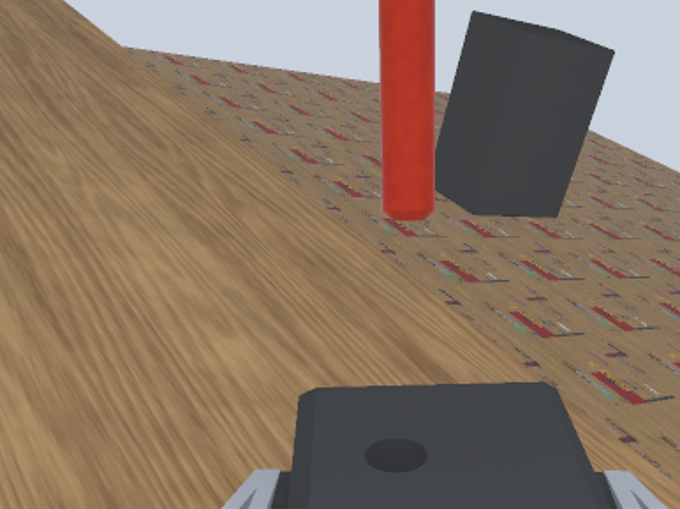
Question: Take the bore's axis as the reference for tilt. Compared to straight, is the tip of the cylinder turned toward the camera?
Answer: Yes
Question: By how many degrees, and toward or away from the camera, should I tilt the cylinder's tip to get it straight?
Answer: 16 degrees, away from the camera.
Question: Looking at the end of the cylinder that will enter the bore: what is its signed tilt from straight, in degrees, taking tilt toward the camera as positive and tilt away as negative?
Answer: 16°
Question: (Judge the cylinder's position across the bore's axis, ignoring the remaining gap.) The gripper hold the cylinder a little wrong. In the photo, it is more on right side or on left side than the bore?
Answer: Right side
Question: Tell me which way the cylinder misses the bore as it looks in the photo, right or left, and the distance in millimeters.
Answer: Right, 1.1 millimeters
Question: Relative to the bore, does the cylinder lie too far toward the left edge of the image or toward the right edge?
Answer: It lies too far toward the right edge.
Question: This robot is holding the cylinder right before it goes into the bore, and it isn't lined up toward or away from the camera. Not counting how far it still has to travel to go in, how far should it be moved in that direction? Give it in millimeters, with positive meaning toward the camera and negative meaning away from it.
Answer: -0.9 mm
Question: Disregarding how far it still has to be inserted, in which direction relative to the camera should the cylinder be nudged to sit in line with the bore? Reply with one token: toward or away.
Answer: away
